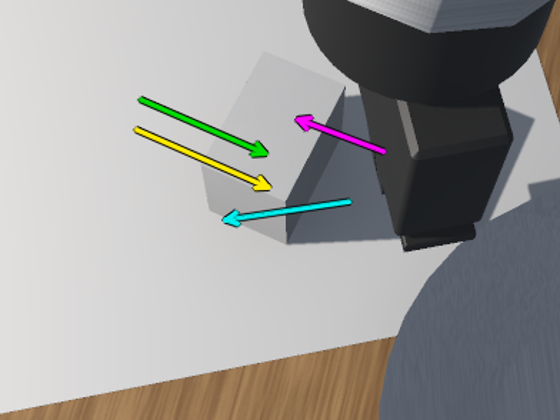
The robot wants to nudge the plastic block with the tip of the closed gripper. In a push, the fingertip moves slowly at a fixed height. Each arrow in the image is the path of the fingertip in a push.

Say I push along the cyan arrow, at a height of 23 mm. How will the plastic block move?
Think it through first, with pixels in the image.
The push goes from [349, 201] to [225, 220].
In the image, it goes mostly left.
The center of mass is at [275, 149].
The push's line passes below the center of mass.
Pushing left, below the center of mass, turns it clockwise.
Answer: It slides, and turns clockwise by about 40° (seen from above).
